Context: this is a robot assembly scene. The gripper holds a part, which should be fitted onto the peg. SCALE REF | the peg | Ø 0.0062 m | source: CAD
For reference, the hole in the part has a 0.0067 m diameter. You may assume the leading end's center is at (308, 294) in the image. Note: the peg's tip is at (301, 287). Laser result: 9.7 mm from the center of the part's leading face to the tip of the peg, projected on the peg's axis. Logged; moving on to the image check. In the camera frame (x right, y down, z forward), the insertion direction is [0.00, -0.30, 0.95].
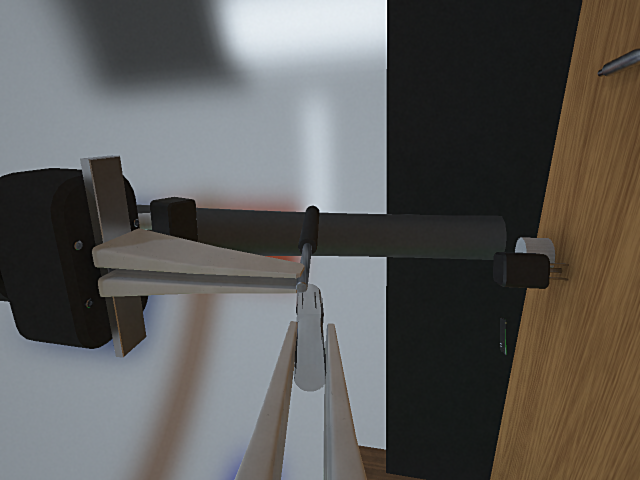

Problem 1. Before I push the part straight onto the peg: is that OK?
Not yet. Tilt the part's rear end 3° to the left, pivoting on its leading end. Move the part 4.0 mm to the left and 1.6 mm away from the viewer. Then push it straight on.
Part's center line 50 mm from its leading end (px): (310, 358)
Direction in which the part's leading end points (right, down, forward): [-0.06, -0.28, 0.96]
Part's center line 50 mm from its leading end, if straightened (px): (302, 361)
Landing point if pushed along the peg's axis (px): (309, 285)
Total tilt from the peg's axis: 3°
